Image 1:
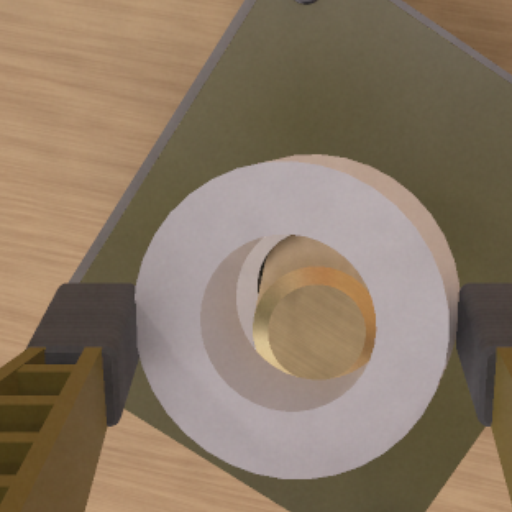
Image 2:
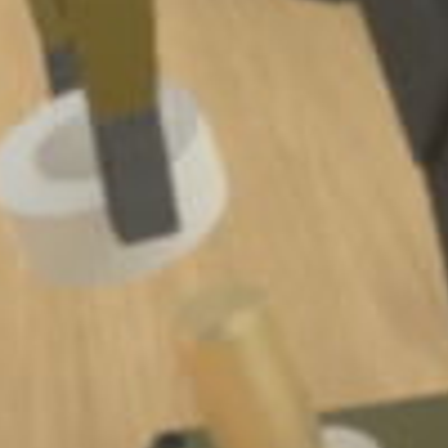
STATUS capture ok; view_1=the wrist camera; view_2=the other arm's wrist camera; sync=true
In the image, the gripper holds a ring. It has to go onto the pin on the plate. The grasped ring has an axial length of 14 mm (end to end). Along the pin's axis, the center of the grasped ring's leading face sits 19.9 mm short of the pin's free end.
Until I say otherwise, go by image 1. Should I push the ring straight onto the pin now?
Not yet. Swing the ring's rear end 12.3° right, pivoting on its leading end. Move the ring 0.6 mm right and 7.6 mm down in the image. Then slide it straight on.
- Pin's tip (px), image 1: (316, 332)
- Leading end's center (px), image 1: (314, 300)
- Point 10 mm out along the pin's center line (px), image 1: (318, 349)
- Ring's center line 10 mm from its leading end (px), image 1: (294, 317)
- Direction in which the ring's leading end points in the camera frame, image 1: [0.21, -0.18, 0.96]
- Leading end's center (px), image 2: (122, 216)
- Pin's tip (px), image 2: (215, 304)
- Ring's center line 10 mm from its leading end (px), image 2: (100, 162)
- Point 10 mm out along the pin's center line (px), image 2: (192, 249)
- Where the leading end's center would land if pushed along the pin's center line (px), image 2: (169, 327)
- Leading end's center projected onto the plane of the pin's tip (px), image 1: (312, 273)
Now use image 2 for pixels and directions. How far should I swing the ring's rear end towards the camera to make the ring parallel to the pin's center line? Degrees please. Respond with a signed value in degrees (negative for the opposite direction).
-12.2
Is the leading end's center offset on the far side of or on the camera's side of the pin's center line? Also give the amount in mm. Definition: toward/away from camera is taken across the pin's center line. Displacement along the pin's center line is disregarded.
Camera's side, 1.1 mm
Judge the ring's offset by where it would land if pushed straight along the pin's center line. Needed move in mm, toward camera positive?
-1.1 mm
